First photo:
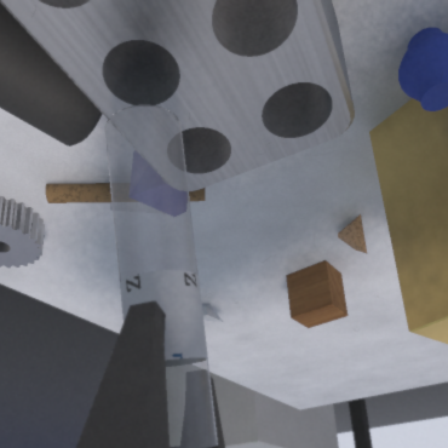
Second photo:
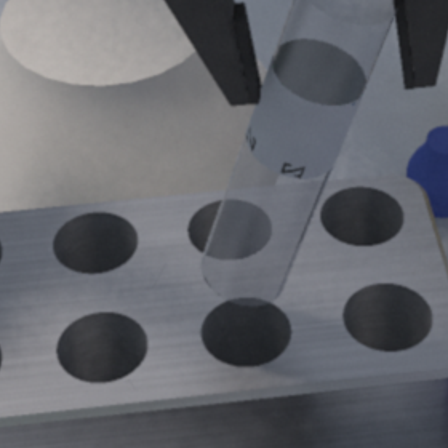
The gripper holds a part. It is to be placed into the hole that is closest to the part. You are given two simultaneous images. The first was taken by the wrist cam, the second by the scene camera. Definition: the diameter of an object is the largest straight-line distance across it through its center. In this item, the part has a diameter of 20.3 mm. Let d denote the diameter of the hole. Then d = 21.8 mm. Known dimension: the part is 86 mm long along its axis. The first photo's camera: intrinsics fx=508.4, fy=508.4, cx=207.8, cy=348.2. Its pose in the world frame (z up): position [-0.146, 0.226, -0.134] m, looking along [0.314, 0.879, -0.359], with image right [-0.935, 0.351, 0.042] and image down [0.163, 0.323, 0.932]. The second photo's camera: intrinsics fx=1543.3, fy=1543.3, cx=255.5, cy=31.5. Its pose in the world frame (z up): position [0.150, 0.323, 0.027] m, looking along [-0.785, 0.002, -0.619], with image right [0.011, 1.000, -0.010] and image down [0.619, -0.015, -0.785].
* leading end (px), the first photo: [142, 125]
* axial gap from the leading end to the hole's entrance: 18.9 mm
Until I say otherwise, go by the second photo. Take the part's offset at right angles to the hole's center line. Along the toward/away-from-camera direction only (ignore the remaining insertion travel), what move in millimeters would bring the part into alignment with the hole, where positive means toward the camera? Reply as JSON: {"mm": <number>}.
{"mm": 0.8}
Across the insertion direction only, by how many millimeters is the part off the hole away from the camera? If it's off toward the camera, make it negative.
+0.8 mm
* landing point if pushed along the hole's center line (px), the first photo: [143, 72]
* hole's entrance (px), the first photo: [141, 75]
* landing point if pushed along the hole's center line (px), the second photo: [243, 329]
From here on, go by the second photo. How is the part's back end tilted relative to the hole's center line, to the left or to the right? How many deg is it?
right, 15°
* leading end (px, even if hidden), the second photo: [242, 274]
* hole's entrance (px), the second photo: [246, 331]
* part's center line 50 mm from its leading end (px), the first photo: [162, 308]
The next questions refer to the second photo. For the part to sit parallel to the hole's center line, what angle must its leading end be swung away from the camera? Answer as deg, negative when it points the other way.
-1
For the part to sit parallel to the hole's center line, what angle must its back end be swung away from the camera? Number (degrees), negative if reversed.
+1
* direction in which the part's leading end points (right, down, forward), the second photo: [-0.25, 0.75, 0.61]
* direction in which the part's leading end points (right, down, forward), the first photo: [-0.11, -0.99, 0.11]
